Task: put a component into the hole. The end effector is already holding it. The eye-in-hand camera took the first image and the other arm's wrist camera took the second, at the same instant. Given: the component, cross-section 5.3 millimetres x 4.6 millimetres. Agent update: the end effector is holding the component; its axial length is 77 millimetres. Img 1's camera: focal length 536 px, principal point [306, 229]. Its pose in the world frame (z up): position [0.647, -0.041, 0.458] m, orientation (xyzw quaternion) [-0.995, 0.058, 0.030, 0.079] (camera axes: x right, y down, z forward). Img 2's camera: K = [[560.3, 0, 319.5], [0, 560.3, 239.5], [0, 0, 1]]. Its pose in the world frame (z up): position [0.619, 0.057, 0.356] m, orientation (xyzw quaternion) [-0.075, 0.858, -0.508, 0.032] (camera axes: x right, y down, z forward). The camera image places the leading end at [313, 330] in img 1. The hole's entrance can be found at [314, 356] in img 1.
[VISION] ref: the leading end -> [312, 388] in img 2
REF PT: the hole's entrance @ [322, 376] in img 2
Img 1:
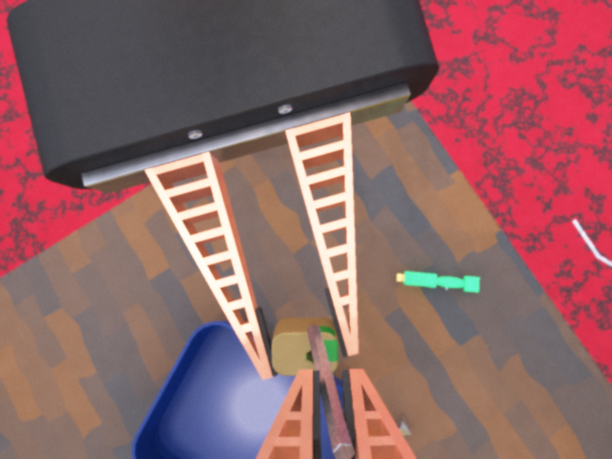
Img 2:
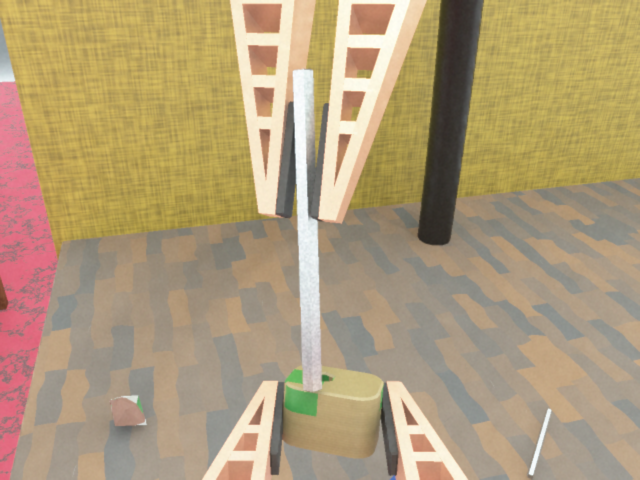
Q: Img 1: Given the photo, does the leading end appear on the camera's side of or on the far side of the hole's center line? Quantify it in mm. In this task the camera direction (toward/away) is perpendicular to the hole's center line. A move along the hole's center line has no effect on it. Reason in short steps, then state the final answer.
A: Img 1: leading end at [313, 330], hole at [314, 356]
Img 2: leading end at [312, 388], hole at [322, 376]
Let g be the gap along the axis, d the offset away from img 1's camera, and s the offset to the right in img 1
s ≈ -0.3 mm
In img 1 it looks -9.6 mm out along the axis: 0.41 g + 0.91 d = -9.6
In img 2 it looks -3.1 mm out along the axis: 0.92 g + 0.37 d + 0.09 s = -3.1
Solving: g = 1.1 mm, d = -11.0 mm
Final answer: Camera's side, 11.0 mm
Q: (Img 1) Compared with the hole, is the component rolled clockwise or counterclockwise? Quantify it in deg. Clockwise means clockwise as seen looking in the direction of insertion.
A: Counterclockwise, 19 degrees
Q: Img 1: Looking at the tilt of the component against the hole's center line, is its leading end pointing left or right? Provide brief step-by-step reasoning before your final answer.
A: Leading end at [313, 330]
50 mm back along its center line: [330, 396]
If it were straight, that would be at [312, 397]
The difference has a component of 17.2 px right
At about 3.6 px/mm, that's 17.2 / 3.6 = 4.8 mm
Its tail end leans asin(4.8 / 50) = 6° that way, so its leading end points left
Final answer: Left
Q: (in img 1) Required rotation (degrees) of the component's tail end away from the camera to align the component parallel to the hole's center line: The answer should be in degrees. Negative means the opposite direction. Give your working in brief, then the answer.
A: Leading end at [313, 330]
50 mm back along its center line: [330, 396]
If it were straight, that would be at [312, 397]
The difference has a component of 0.5 px towards the camera
At about 3.32 px/mm, that's 0.5 / 3.32 = 0.2 mm
Its tail end leans asin(0.2 / 50) = 0° that way
Final answer: 0
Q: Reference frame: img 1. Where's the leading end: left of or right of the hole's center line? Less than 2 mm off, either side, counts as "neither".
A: neither
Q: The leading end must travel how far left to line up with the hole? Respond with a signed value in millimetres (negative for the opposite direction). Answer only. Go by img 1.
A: -0.3
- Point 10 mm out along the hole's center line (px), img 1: [314, 368]
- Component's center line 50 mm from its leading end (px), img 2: [306, 186]
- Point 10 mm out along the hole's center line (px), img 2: [325, 340]
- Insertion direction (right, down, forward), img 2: [-0.07, 0.99, 0.16]
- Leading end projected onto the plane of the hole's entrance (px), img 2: [312, 393]
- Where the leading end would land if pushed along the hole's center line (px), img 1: [313, 329]
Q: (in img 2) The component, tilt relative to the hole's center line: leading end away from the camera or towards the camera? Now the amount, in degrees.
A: Towards, 1 degree
